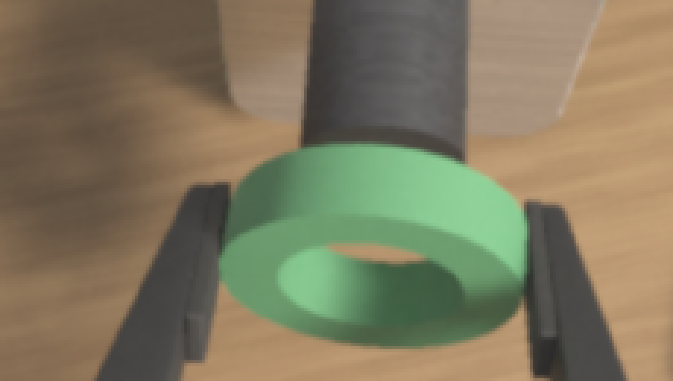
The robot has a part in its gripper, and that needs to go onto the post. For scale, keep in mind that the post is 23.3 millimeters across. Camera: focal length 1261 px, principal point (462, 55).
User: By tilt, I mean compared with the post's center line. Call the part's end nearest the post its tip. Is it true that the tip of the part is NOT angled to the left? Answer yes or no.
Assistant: yes

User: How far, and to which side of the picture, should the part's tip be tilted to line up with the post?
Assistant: 3° to the left

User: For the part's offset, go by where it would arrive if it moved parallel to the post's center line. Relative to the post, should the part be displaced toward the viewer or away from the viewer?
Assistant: Away from the viewer

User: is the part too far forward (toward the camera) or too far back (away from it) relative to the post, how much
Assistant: too far forward, 4 mm

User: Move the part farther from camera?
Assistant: Yes

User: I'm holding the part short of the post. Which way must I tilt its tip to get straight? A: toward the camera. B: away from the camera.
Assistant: A

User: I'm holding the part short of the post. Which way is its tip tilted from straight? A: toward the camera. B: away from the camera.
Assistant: B
